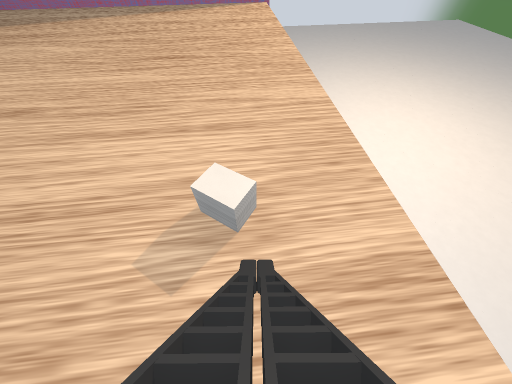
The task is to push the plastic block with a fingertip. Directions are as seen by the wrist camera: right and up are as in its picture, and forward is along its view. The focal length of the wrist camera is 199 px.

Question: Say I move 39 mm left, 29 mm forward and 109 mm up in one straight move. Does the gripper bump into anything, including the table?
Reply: Yes.

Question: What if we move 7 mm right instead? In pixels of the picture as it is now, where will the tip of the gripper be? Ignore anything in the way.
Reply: [267, 267]

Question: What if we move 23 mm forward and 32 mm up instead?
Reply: [256, 213]

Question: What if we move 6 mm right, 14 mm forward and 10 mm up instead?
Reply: [265, 245]

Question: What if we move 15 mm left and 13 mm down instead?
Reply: [233, 287]

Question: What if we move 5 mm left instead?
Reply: [248, 267]

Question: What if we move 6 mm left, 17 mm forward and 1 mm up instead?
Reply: [248, 256]
